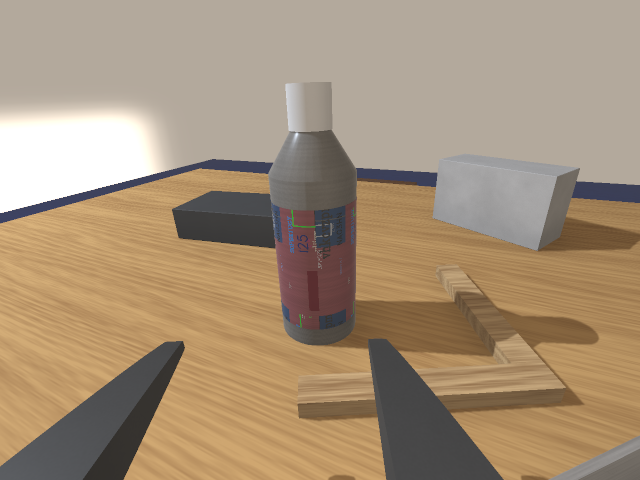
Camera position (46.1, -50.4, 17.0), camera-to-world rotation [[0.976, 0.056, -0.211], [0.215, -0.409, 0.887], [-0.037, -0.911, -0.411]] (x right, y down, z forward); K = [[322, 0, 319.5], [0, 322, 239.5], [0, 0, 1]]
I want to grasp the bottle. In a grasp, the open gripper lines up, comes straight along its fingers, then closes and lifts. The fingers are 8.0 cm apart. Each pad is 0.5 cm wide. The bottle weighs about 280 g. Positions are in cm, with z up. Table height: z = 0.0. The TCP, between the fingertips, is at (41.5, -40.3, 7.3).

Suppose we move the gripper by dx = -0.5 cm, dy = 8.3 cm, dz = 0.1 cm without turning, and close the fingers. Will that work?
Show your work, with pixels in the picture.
Open fingertips: (249, 255) and (370, 252)
Their height above the table: 7.5 cm
Way in: clear.
The fingers overlap it by 0.4 cm from their tips.
They meet a corner or a slope.
That's too steep for friction to hold.
Answer: No
